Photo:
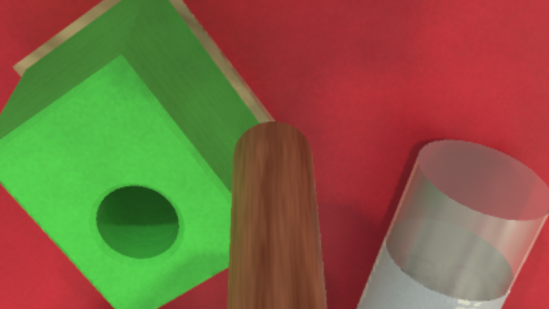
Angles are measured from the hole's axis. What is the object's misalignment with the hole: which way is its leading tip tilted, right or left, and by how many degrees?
Left, 3 degrees

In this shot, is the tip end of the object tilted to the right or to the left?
It's tilted to the left.

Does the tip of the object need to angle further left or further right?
Further right

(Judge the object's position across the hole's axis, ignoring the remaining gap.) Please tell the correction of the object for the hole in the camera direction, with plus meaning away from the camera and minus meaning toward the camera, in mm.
+17.7 mm

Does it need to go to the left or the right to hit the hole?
left
